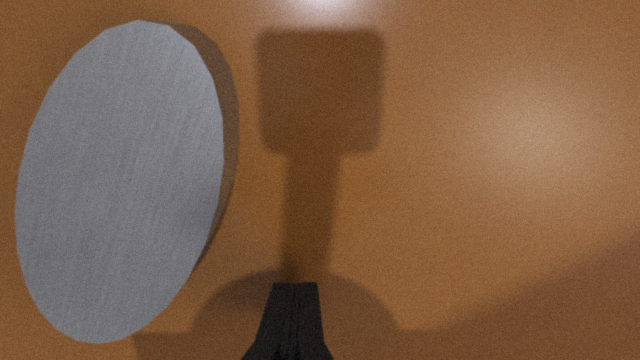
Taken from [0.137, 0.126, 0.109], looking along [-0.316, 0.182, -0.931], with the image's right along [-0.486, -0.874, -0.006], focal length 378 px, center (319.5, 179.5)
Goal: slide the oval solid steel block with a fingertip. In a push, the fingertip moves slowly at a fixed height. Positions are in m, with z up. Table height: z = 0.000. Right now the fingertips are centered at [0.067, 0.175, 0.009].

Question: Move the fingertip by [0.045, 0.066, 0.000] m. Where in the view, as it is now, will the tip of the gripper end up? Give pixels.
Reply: [47, 290]

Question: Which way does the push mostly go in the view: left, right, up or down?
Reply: left

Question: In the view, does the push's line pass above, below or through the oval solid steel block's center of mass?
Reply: Below it

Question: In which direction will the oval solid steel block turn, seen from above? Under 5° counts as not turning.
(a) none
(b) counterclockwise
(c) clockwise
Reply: c
